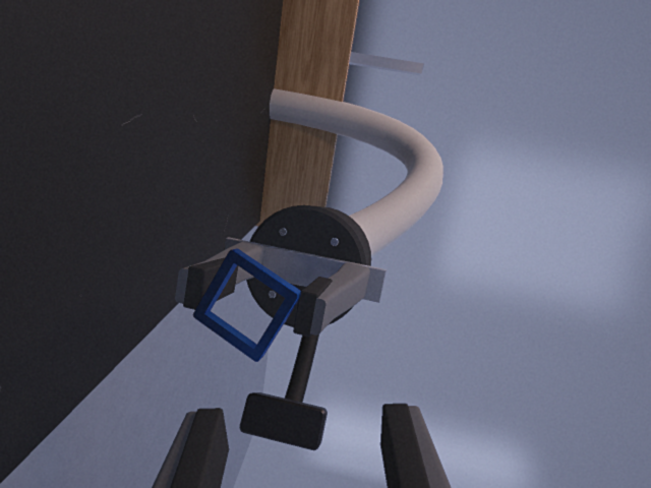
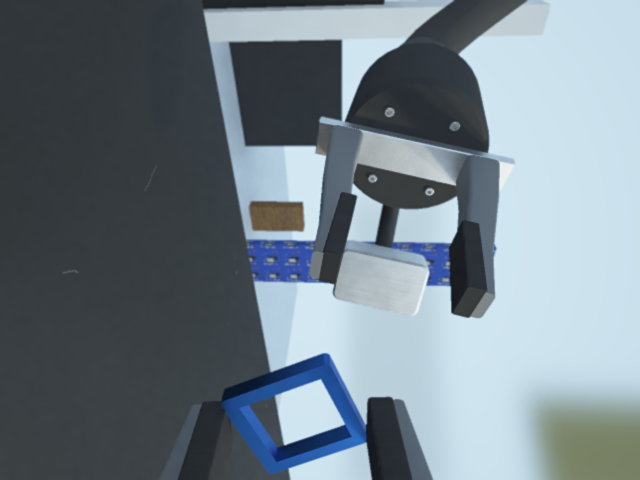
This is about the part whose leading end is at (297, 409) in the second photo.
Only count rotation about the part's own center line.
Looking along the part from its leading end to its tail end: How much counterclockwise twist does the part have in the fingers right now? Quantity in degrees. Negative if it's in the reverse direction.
-21

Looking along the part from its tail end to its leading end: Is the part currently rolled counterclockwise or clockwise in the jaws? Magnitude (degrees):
Counterclockwise, 21 degrees

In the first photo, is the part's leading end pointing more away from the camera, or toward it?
Toward
